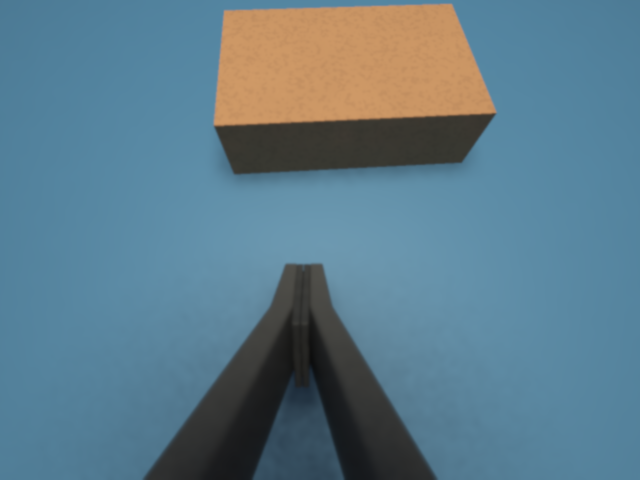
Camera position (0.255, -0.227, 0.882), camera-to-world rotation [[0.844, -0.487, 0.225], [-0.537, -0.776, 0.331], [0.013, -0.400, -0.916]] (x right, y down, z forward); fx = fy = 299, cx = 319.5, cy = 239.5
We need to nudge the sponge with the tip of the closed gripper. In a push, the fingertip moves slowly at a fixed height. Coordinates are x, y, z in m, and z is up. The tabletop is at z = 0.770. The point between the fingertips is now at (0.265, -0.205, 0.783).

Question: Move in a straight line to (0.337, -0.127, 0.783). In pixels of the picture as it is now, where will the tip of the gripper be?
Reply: (350, 76)

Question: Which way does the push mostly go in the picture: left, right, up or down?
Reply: up

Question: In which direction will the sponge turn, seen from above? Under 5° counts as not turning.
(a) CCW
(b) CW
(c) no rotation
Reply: c
